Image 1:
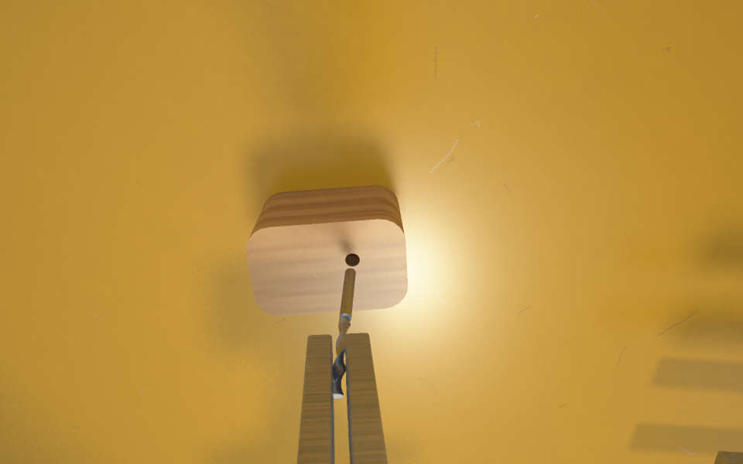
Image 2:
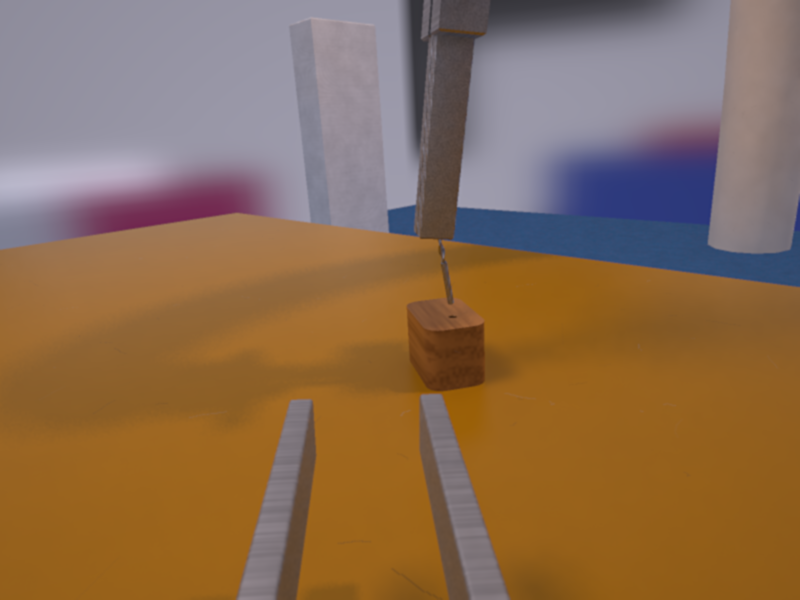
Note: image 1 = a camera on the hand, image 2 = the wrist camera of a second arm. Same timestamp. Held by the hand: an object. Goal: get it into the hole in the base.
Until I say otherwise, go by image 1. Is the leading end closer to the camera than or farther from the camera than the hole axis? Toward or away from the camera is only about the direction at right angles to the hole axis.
farther
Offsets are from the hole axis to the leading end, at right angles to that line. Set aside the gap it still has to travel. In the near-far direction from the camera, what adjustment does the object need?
Move it nearer the camera.
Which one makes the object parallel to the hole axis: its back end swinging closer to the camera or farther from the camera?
closer
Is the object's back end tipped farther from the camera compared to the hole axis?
yes
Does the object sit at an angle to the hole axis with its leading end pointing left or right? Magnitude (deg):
3 degrees right
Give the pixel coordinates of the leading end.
[350, 272]
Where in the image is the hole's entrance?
[352, 260]
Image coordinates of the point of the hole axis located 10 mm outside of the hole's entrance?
[352, 274]
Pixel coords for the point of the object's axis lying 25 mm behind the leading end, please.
[344, 322]
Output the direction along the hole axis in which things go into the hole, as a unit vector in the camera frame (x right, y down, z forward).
[-0.02, -0.40, 0.92]
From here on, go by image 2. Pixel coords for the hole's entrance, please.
[452, 316]
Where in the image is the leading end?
[451, 303]
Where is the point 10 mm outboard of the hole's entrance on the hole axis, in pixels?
[452, 299]
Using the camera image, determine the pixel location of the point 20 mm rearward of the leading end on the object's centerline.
[444, 268]
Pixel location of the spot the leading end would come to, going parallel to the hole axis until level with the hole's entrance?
[451, 316]
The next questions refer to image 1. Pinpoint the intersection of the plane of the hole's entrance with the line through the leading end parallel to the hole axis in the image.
[350, 261]
